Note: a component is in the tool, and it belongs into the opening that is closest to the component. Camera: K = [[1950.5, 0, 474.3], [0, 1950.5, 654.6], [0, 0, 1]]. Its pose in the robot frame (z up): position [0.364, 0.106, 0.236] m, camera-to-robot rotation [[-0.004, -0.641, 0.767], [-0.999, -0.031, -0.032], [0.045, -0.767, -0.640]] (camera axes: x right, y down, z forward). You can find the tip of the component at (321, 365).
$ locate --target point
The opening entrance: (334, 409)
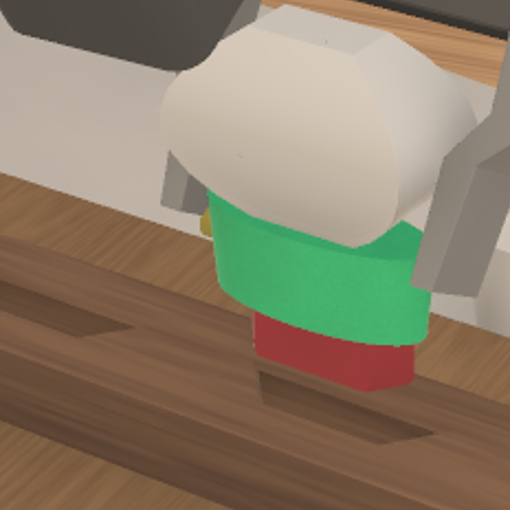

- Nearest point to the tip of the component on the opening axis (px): (334, 356)
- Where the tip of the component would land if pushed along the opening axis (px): (321, 419)

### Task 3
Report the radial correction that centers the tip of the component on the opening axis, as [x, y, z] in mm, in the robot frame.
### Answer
[3.7, -2.3, 0.0]
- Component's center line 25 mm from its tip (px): (320, 246)

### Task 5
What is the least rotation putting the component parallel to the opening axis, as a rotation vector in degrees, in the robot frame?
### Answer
[0, 0, 0]
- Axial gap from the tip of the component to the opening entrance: 11.9 mm

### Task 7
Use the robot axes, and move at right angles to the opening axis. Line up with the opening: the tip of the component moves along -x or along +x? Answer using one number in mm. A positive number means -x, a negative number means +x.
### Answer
-3.7
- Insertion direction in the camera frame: [-0.04, 0.77, 0.64]
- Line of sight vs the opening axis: 57 deg
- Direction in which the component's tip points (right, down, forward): [-0.04, 0.77, 0.64]

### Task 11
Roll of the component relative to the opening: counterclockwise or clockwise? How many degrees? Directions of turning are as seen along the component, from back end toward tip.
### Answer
0 deg

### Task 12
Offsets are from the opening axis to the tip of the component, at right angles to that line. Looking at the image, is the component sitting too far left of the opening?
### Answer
Yes

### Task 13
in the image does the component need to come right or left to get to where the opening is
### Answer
right

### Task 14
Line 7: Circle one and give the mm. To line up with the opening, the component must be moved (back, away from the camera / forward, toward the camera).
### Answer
Back, away from the camera, 3.6 mm
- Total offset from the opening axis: 4.4 mm
